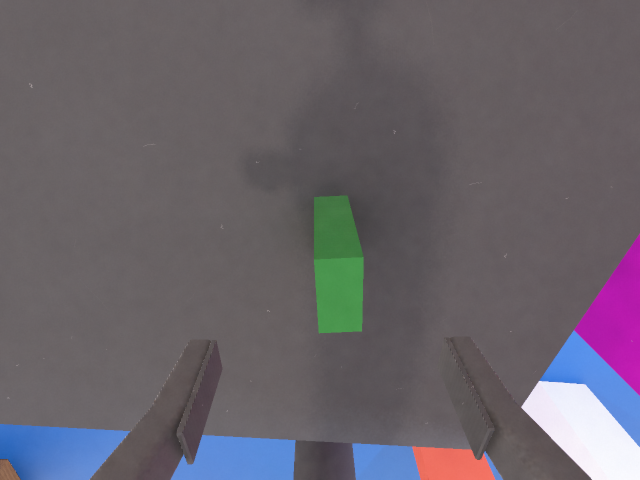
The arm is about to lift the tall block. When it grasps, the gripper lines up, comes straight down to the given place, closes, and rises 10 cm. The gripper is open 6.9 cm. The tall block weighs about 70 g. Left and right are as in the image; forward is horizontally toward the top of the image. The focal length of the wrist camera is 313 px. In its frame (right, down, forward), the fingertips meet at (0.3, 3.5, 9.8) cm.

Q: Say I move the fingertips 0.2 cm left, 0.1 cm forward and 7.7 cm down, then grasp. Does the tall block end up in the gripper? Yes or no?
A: Yes

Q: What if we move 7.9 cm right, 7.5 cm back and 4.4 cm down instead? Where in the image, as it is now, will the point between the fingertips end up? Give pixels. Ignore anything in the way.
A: (467, 384)

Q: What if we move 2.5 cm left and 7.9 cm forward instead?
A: (208, 66)

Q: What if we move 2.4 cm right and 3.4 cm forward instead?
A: (424, 261)

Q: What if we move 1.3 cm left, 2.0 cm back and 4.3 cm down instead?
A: (296, 310)
